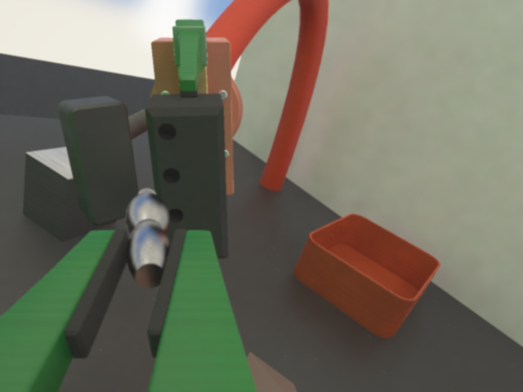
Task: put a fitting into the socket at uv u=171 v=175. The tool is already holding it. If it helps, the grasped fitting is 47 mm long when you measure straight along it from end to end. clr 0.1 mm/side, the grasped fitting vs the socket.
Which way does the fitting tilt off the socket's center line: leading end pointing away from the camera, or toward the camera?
away
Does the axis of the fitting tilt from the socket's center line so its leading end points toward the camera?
no
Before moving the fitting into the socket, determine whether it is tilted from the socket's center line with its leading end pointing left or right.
left
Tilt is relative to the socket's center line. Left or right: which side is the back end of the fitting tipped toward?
Right
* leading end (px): (147, 197)
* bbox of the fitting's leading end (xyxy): [137, 188, 157, 206]
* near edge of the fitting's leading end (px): (149, 188)
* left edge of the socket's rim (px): (163, 173)
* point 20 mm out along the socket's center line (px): (166, 200)
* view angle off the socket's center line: 22°
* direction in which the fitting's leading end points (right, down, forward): [-0.27, -0.32, 0.91]
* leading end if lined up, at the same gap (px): (166, 203)
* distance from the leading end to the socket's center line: 5.6 mm
